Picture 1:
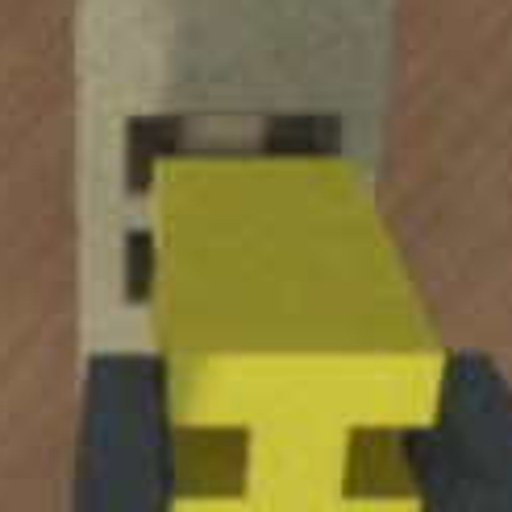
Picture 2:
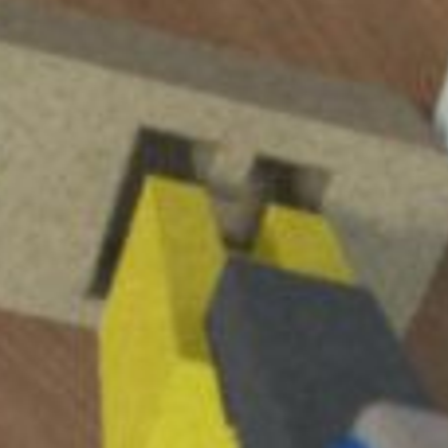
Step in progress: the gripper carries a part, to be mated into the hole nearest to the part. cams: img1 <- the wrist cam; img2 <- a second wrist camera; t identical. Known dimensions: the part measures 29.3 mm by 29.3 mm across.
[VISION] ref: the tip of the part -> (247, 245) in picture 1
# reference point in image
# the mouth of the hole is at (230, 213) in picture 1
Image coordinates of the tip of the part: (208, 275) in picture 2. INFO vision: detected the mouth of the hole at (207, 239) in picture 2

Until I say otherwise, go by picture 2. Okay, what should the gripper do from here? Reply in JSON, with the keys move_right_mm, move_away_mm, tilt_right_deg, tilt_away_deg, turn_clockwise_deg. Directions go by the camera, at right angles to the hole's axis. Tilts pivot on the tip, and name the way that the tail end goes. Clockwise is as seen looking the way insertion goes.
{"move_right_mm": 1.2, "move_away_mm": -1.2, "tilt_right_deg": 0, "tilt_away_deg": 0, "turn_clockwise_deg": 0}

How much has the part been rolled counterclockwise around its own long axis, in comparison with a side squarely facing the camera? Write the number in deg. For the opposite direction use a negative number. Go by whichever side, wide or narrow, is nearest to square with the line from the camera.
-30

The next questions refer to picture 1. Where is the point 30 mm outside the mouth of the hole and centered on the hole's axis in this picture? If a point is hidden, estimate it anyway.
(250, 308)

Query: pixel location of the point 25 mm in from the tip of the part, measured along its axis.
(266, 331)

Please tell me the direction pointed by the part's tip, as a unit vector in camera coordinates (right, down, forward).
[0.00, -0.47, 0.88]

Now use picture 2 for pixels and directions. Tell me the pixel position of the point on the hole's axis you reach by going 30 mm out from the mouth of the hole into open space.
(230, 329)

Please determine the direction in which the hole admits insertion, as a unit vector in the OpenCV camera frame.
[0.00, -0.47, 0.88]

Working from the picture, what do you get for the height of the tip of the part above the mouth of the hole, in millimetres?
10.3

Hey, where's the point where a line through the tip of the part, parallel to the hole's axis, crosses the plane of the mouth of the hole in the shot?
(202, 247)

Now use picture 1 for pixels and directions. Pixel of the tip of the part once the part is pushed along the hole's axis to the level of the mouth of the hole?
(240, 215)

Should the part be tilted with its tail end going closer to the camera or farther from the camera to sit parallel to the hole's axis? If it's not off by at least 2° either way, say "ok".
ok
